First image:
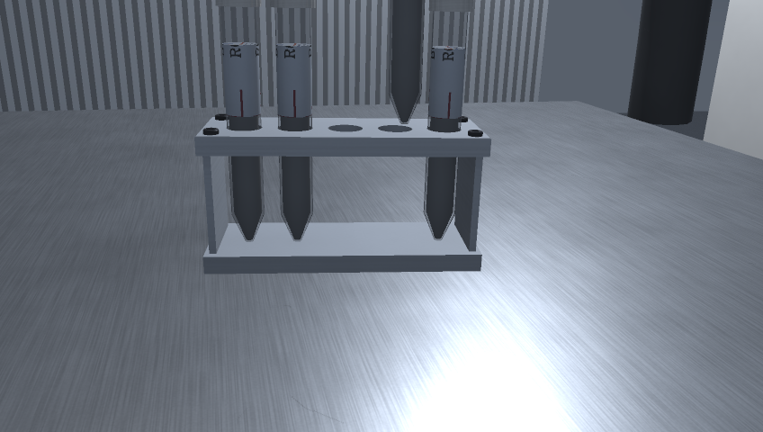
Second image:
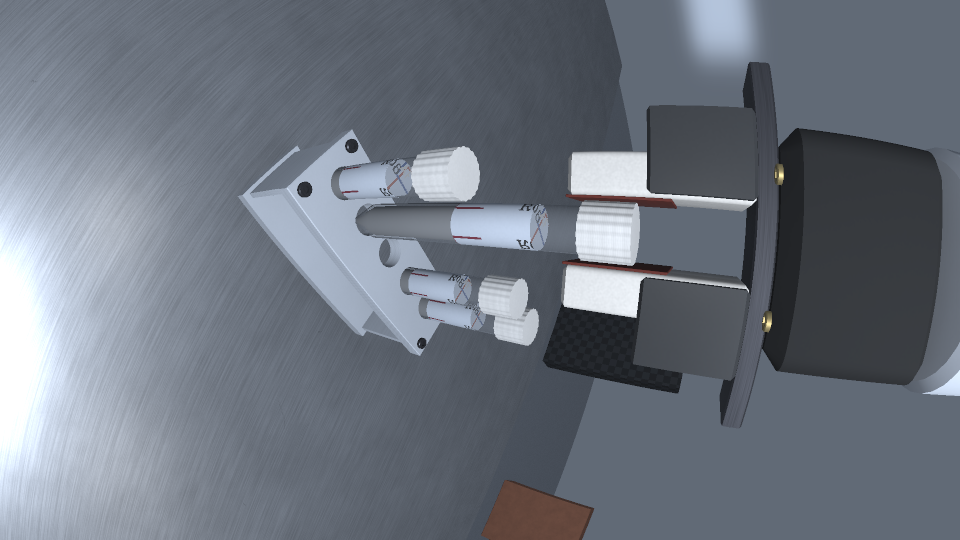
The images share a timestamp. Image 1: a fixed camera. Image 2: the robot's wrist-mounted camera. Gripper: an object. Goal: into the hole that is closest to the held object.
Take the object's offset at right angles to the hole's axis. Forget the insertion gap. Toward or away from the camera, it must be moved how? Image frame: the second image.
Away from the camera
